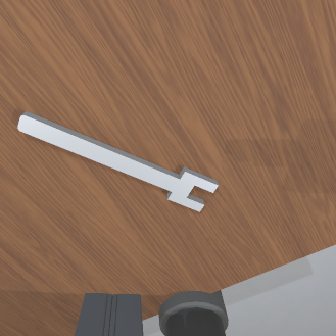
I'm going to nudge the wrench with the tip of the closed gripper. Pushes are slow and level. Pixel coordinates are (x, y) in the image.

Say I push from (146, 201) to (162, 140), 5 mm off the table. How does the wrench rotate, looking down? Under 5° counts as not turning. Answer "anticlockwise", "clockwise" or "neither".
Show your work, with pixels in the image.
In the image, it goes mostly up.
The center of mass is at (128, 164).
The push's line passes right of the center of mass.
Pushing up, right of the center of mass, turns it counterclockwise.
Answer: anticlockwise
